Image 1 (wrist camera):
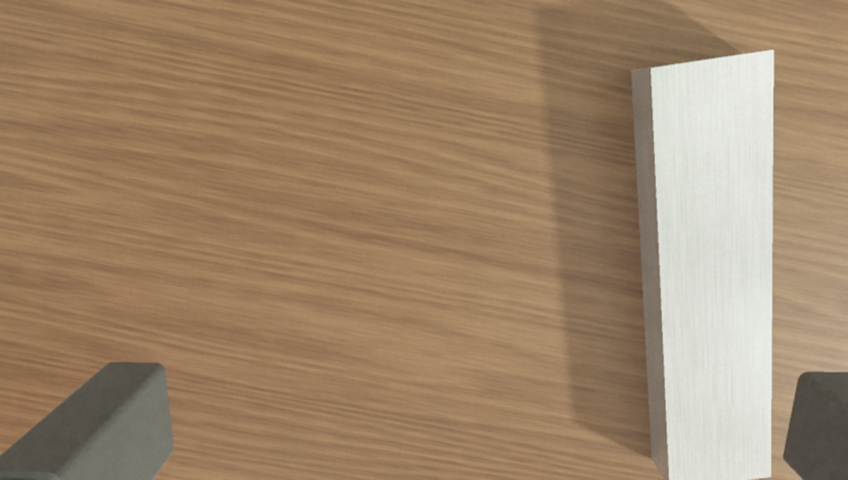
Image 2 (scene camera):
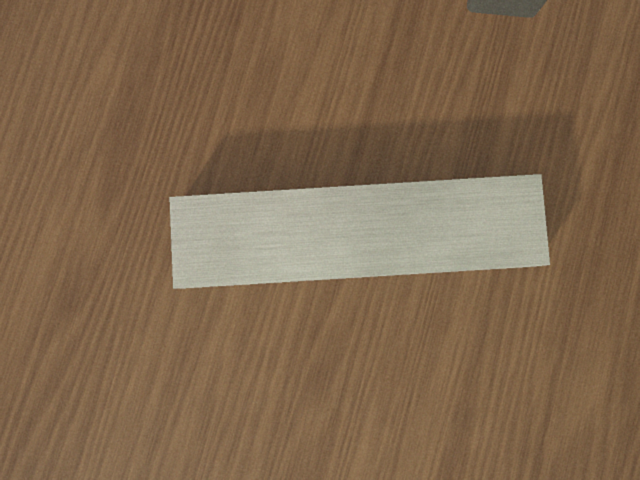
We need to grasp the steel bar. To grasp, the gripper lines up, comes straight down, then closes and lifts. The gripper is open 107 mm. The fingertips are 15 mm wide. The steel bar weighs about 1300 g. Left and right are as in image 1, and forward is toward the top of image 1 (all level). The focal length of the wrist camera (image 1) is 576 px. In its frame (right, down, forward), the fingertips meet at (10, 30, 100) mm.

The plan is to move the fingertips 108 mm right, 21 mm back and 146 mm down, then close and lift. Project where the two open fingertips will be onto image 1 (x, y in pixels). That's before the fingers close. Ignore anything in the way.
(574, 270) and (825, 274)

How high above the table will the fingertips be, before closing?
6 mm

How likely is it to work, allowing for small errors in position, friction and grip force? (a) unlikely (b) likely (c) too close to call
c
